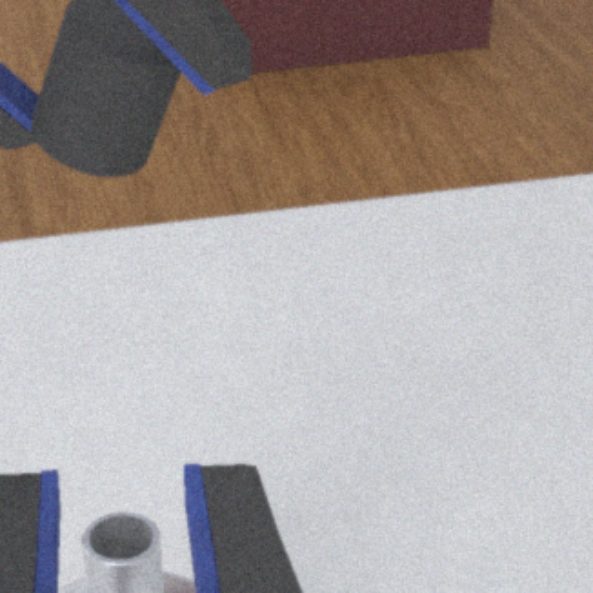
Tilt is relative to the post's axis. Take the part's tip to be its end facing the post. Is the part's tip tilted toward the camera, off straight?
No.
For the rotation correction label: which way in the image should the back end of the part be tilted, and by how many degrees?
Left, 20°
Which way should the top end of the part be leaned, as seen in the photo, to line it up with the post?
Left
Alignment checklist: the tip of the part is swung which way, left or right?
left
